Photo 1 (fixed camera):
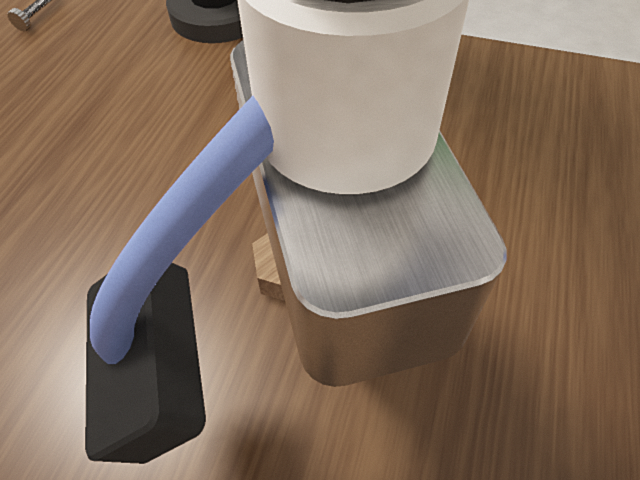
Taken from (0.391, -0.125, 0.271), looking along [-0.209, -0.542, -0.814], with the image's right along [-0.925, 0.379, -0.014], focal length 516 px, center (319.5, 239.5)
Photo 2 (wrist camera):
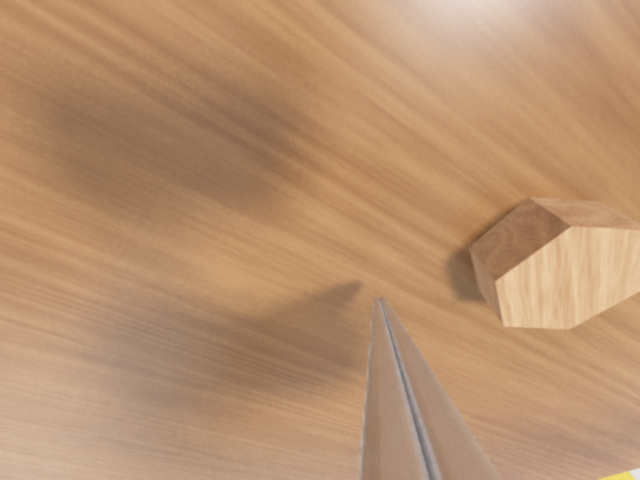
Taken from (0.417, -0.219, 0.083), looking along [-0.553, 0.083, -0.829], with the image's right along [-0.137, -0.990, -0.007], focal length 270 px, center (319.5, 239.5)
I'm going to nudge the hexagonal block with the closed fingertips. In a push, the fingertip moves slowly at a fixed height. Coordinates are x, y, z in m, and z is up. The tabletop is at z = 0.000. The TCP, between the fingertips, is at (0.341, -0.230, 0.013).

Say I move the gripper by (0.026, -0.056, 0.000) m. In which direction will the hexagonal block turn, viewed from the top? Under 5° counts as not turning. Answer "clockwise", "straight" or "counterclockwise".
clockwise

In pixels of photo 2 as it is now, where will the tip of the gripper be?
(567, 223)

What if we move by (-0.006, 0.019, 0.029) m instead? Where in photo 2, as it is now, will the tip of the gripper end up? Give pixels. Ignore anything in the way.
(332, 396)

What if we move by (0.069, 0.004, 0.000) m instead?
(356, 91)

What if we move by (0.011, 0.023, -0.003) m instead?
(311, 278)
